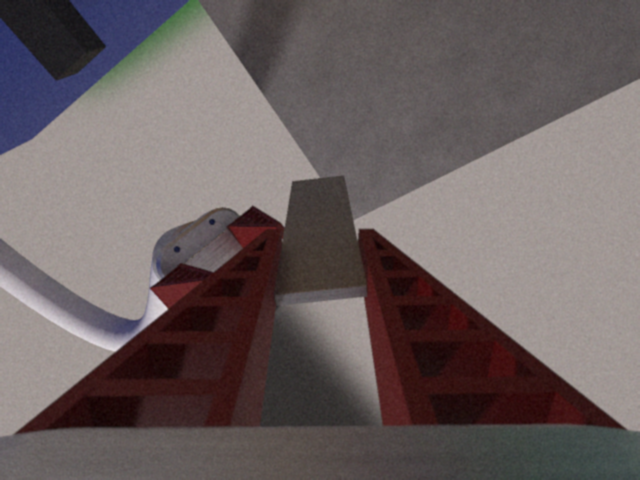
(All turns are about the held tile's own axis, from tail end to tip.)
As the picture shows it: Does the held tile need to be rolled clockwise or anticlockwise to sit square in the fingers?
clockwise
